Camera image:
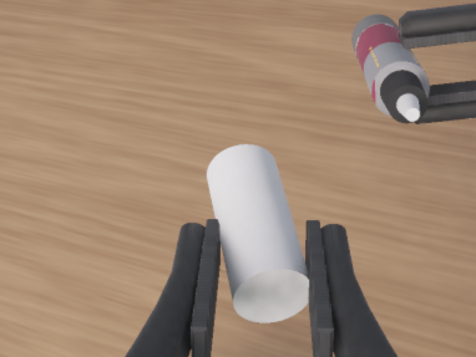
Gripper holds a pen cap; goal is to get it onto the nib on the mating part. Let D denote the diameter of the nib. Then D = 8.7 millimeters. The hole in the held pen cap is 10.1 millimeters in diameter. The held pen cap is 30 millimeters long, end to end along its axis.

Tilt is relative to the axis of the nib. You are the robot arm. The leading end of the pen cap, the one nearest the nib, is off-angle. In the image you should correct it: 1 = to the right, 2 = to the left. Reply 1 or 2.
1
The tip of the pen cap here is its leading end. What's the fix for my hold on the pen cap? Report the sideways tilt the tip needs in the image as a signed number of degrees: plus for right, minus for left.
6°
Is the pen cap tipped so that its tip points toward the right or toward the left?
Its tip points toward the left.
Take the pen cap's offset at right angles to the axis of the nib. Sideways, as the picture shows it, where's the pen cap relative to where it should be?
Too far left
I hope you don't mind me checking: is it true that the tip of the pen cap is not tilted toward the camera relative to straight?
No
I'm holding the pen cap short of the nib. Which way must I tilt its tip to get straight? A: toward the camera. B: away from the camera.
B
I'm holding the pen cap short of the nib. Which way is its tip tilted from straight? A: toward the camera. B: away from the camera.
A
